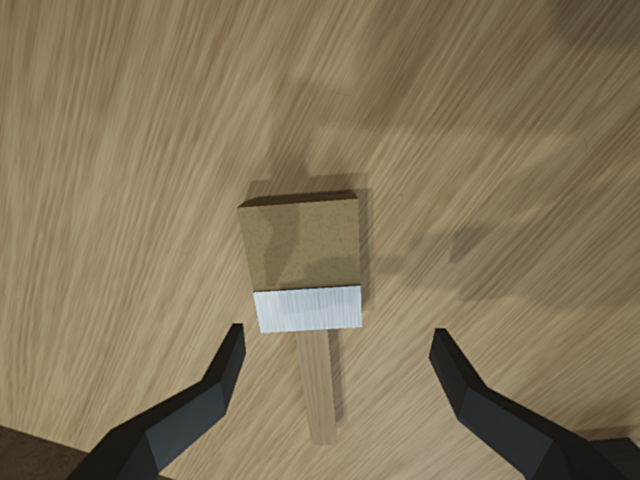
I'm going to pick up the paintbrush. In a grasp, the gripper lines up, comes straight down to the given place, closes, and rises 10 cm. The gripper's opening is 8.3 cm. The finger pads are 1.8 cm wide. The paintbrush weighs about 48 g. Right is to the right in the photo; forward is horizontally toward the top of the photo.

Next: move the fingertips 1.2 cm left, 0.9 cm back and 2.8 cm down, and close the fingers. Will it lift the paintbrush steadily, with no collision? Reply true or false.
true

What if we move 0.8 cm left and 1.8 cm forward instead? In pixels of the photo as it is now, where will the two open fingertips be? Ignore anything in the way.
(221, 304) and (419, 309)

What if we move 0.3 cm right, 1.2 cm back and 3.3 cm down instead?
(266, 314) and (411, 318)

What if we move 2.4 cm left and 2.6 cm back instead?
(199, 381) and (372, 385)

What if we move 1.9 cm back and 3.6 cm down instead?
(263, 321) and (403, 324)
